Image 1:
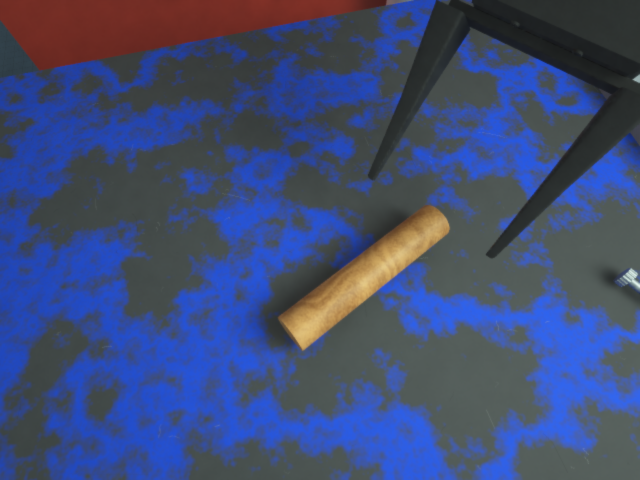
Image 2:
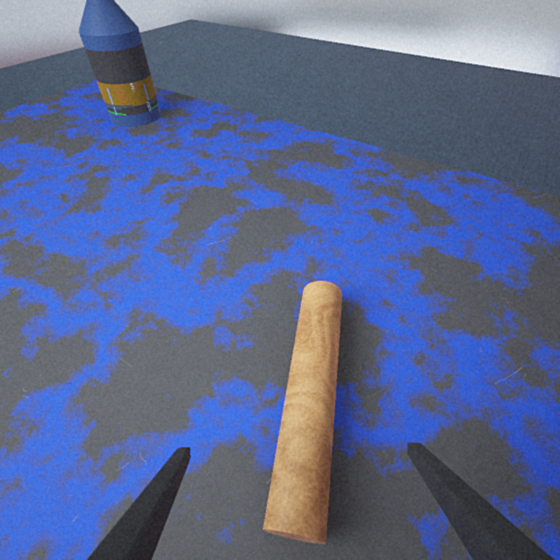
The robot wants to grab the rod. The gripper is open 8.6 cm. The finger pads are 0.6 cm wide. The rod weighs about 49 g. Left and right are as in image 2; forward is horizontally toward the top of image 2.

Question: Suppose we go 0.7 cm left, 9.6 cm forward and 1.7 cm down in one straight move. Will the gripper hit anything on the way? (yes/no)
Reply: no
